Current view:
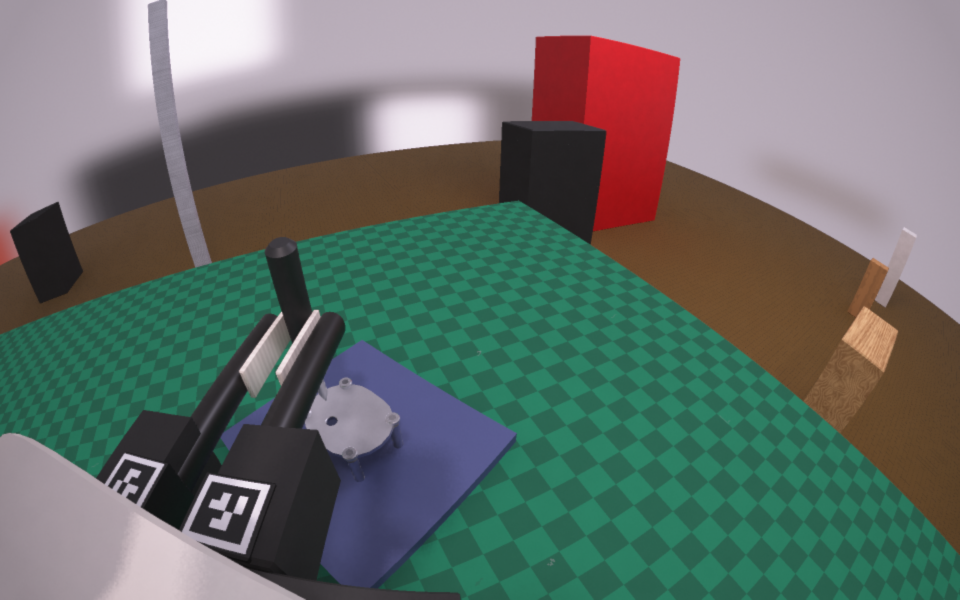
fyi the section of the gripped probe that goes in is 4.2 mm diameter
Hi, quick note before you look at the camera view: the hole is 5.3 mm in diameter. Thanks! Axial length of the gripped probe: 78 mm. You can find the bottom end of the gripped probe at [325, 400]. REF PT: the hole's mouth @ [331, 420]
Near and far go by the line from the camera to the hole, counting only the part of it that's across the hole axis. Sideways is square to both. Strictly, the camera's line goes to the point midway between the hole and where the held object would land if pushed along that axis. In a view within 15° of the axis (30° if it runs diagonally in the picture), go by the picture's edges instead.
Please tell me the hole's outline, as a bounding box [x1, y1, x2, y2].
[326, 416, 337, 425]
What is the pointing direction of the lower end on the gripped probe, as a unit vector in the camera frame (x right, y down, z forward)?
[-0.09, 0.76, 0.64]
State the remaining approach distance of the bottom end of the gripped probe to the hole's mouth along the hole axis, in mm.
14.2 mm
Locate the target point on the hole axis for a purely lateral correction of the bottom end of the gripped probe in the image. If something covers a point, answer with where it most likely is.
[323, 400]
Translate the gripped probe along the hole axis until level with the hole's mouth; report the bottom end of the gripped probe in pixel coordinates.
[333, 421]
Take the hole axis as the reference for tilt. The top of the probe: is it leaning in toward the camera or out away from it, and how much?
In toward the camera, 7 degrees
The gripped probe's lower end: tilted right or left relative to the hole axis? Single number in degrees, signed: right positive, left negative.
0
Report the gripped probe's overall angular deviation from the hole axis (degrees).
7 deg
